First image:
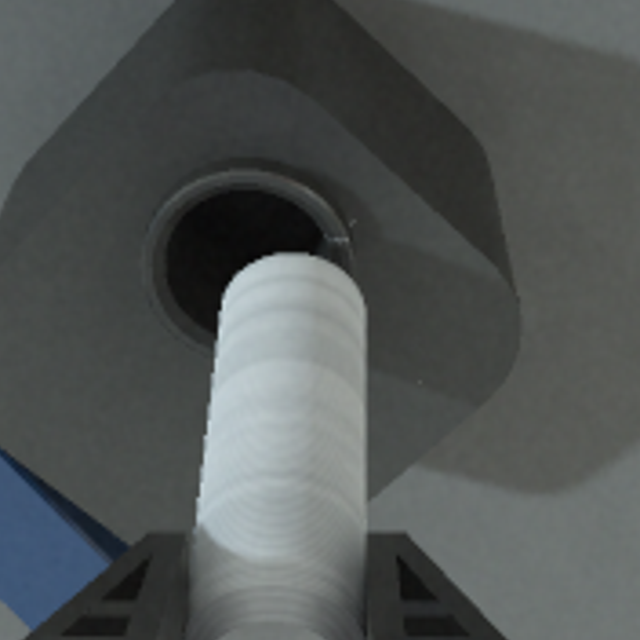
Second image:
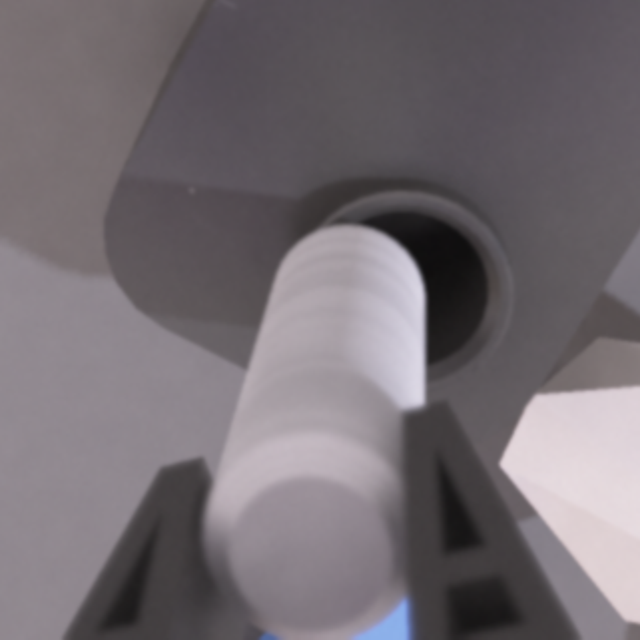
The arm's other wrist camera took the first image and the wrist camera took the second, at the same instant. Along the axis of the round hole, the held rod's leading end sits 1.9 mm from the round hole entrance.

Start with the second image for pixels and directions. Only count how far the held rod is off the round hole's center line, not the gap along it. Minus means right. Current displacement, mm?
5 mm
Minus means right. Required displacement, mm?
-5 mm
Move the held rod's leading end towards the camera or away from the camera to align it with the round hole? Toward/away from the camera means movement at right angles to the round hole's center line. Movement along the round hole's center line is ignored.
Away
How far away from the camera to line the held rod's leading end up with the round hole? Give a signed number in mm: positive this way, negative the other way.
+1
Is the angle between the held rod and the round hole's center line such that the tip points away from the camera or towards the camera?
Away
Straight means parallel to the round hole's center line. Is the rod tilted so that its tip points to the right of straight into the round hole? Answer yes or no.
yes
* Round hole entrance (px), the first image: (247, 272)
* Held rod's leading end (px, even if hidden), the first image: (293, 304)
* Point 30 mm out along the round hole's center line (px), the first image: (230, 421)
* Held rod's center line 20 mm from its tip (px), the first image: (287, 424)
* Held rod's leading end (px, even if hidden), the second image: (349, 292)
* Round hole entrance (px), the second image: (403, 296)
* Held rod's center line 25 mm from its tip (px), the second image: (334, 393)
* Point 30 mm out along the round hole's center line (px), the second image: (407, 465)
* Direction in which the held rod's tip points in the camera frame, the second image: [0.07, -0.09, 0.99]
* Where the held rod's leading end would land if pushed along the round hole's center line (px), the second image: (349, 283)
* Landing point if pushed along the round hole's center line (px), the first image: (294, 295)
